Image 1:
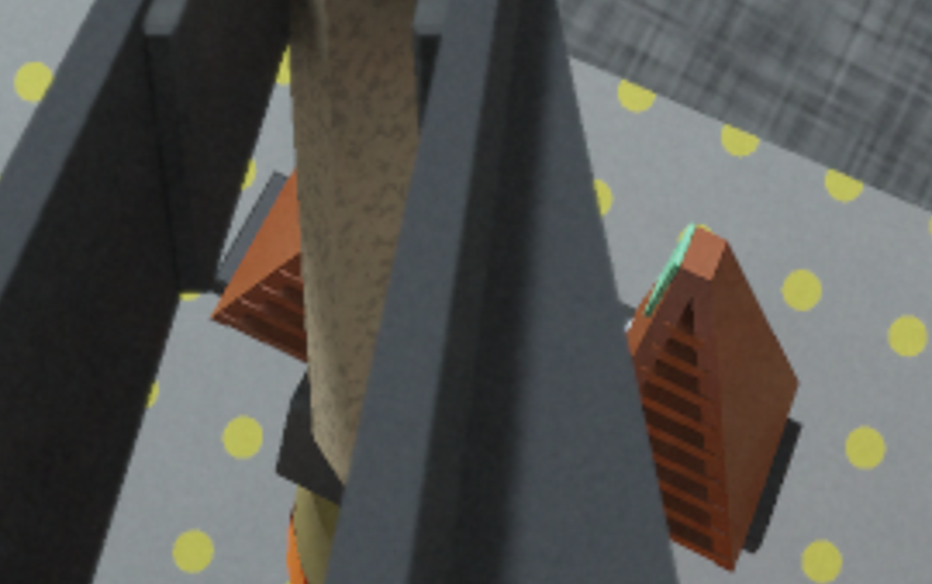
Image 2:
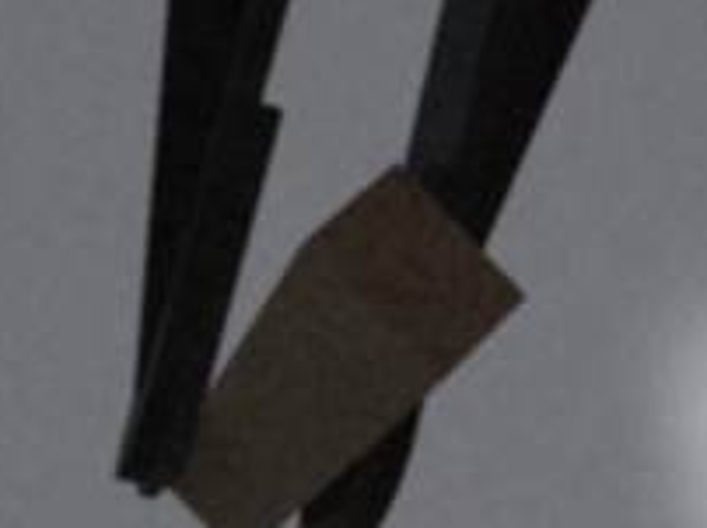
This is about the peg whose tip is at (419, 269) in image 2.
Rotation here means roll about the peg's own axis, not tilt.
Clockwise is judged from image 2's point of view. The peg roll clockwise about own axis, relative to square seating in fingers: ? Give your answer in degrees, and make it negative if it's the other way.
31
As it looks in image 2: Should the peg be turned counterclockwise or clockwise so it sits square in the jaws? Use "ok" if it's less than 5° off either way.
Counterclockwise
